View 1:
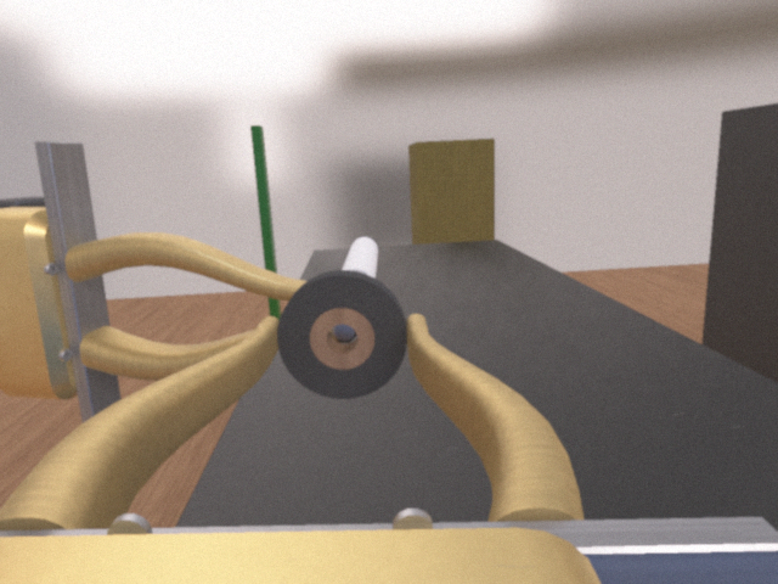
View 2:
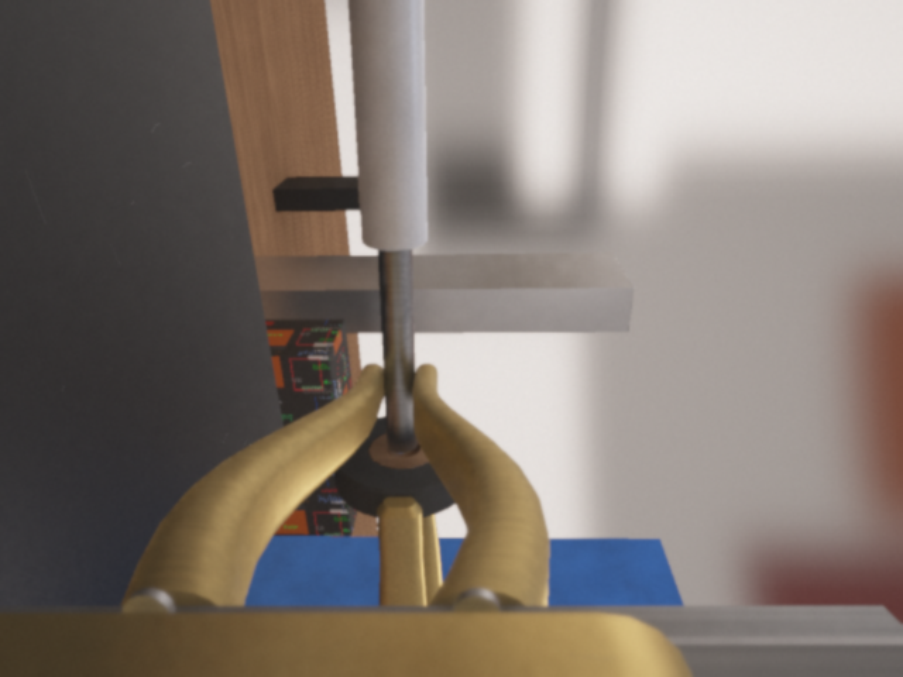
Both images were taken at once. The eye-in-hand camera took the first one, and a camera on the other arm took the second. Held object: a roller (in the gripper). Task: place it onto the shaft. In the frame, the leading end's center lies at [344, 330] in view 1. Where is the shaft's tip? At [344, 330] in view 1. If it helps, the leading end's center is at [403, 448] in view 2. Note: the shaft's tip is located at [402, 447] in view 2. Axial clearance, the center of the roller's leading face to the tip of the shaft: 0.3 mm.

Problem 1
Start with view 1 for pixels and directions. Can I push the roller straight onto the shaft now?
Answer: Yes. It's lined up and straight, so slide it straight on.
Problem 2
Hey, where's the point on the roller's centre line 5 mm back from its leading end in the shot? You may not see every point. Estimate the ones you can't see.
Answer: [343, 334]
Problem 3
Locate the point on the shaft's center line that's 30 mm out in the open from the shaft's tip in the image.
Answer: [336, 364]
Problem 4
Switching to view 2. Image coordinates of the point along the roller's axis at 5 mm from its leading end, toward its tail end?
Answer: [404, 462]
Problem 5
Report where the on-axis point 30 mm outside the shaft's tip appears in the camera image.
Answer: [405, 529]
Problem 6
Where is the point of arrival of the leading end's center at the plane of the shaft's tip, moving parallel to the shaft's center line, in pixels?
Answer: [403, 447]
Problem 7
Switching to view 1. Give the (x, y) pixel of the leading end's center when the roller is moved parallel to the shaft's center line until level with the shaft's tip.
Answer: [344, 329]
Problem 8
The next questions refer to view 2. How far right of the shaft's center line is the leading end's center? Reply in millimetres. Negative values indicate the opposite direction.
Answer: 0
